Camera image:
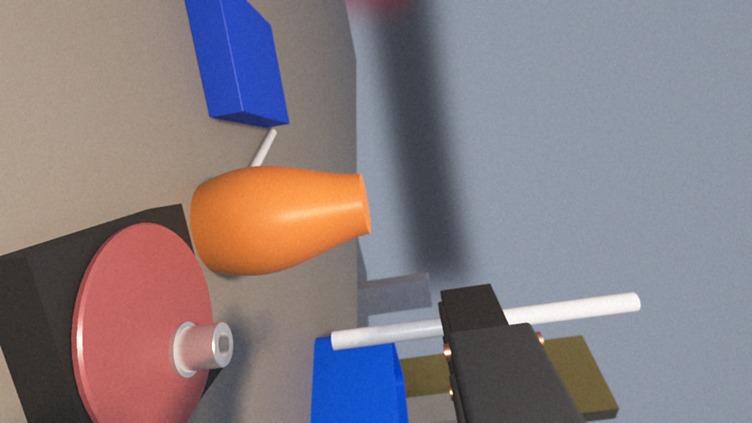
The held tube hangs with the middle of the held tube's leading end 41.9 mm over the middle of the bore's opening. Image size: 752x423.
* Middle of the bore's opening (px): (224, 344)
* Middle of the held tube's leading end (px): (333, 340)
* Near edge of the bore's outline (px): (218, 344)
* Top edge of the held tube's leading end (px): (332, 331)
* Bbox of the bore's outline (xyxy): [218, 332, 229, 356]
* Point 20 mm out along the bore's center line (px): (274, 337)
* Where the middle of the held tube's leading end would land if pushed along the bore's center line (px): (228, 355)
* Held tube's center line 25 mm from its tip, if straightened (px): (398, 332)
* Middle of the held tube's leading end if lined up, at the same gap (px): (330, 329)

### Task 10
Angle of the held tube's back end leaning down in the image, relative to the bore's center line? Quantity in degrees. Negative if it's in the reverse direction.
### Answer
0

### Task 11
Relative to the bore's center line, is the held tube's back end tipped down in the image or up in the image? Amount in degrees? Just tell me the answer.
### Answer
0°

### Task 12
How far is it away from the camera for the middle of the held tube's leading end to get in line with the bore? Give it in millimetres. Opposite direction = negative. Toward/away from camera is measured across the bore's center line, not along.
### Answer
-3.4

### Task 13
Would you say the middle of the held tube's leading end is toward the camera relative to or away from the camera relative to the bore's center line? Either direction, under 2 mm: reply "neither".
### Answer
Away
